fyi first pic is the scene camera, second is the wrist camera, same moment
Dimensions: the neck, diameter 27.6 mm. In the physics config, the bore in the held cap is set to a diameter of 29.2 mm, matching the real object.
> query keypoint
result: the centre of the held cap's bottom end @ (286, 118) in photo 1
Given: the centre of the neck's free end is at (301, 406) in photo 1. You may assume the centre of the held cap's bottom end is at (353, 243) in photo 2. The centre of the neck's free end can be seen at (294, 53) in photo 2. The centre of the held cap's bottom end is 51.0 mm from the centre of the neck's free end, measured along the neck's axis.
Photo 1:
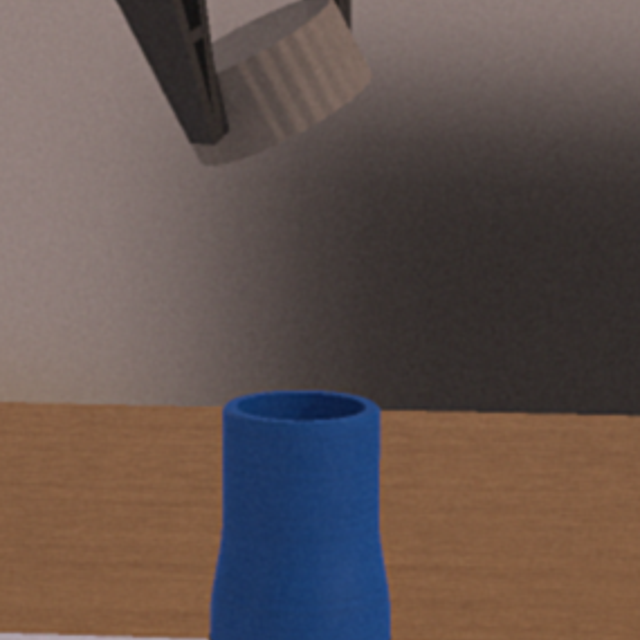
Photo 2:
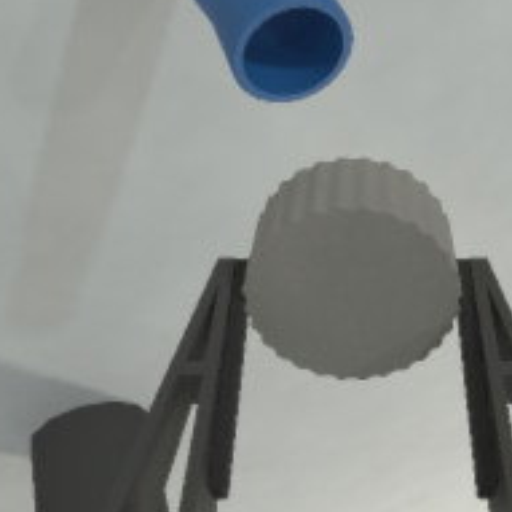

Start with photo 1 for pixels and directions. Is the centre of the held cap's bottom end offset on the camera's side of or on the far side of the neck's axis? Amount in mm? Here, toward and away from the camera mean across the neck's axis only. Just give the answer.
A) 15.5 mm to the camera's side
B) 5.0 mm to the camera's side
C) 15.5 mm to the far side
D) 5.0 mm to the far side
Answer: B
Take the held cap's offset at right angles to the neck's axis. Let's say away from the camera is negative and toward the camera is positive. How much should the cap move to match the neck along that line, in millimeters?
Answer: -5.0 mm
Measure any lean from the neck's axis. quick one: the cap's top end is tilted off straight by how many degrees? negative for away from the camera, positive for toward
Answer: +7°
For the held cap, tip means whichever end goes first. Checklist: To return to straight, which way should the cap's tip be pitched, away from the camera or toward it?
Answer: The tip should be pitched 7° toward the camera.
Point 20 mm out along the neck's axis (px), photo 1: (302, 293)
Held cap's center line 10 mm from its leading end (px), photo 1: (259, 66)
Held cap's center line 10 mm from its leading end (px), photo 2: (352, 280)
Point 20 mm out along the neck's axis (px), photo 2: (325, 114)
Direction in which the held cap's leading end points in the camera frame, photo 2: [0.02, -0.52, 0.86]
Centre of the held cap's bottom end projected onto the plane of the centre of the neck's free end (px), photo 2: (268, 61)
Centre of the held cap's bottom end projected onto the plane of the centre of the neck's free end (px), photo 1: (284, 412)
